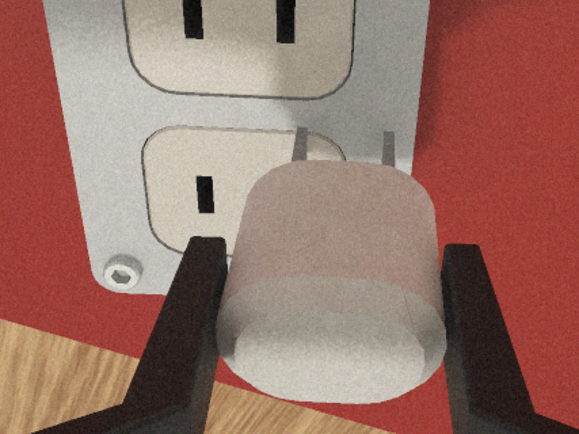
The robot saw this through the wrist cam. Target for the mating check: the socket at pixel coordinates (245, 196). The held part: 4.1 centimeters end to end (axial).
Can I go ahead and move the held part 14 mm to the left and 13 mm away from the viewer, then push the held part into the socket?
Yes. It's already straight, so go ahead.

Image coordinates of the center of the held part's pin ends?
(345, 145)

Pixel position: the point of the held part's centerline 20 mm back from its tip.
(338, 231)

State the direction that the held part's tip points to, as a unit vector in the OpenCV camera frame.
[0.02, -0.54, 0.84]

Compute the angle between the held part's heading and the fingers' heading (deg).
2°

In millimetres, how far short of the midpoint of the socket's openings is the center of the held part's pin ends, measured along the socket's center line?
2 mm

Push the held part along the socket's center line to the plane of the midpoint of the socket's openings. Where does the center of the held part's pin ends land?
(345, 139)

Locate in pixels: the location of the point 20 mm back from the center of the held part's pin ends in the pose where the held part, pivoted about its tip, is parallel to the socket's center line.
(342, 231)
